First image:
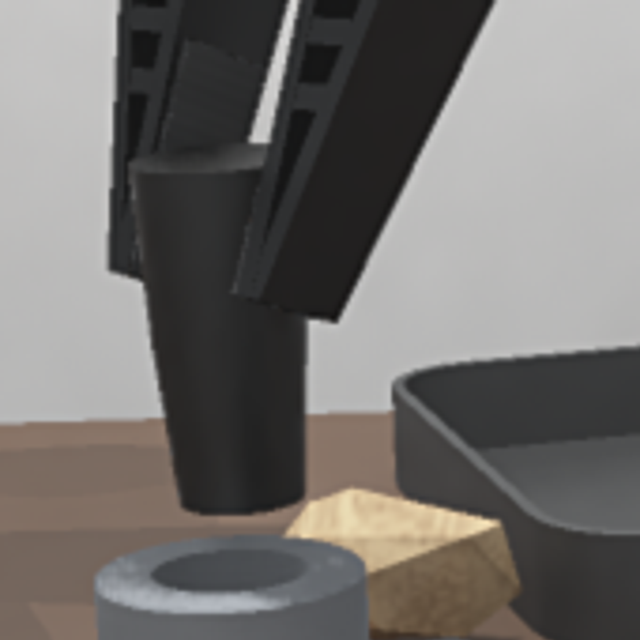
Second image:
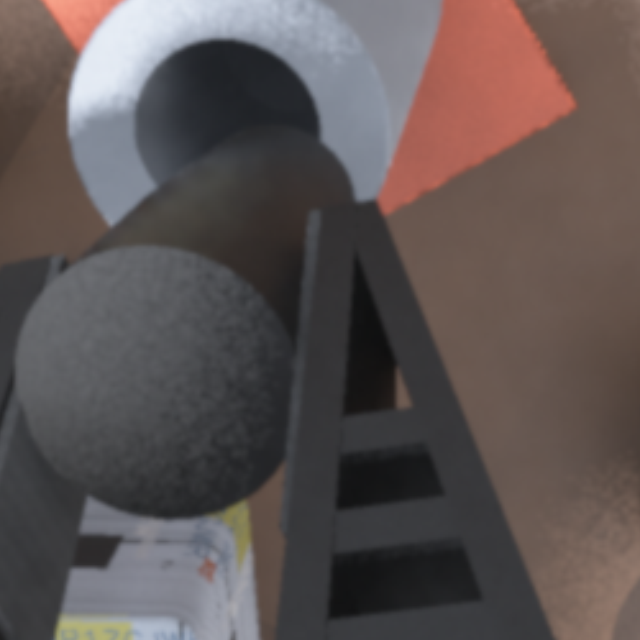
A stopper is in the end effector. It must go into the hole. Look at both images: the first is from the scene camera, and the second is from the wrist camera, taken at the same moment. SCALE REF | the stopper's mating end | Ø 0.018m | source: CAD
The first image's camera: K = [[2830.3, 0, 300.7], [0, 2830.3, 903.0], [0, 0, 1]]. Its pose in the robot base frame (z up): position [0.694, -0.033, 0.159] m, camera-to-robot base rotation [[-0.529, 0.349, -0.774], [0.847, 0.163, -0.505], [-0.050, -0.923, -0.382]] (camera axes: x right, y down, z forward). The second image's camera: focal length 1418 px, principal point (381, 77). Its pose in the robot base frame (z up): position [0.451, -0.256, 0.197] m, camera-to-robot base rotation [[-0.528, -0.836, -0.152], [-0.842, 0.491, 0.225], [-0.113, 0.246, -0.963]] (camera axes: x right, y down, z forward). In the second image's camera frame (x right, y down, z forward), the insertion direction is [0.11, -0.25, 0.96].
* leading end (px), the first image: (242, 498)
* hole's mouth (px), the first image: (229, 570)
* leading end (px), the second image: (275, 203)
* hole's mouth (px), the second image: (226, 131)
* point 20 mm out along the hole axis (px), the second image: (173, 200)
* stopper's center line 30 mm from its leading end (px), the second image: (191, 332)
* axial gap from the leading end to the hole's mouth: 0.007 m
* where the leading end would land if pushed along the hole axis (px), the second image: (288, 181)
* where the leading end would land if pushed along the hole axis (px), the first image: (245, 552)
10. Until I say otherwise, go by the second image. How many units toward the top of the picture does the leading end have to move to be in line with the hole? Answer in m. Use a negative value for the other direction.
+0.005
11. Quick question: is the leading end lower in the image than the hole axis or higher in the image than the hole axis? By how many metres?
lower, 0.005 m
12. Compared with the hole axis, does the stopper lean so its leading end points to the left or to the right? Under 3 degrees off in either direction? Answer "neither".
neither
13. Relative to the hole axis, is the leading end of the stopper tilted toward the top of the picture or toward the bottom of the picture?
down
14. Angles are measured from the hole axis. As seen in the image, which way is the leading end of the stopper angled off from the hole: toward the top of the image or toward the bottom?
bottom
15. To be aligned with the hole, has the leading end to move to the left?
yes
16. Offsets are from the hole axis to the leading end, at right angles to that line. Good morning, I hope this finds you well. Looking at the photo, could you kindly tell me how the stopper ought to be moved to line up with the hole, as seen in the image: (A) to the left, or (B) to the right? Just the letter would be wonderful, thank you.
A
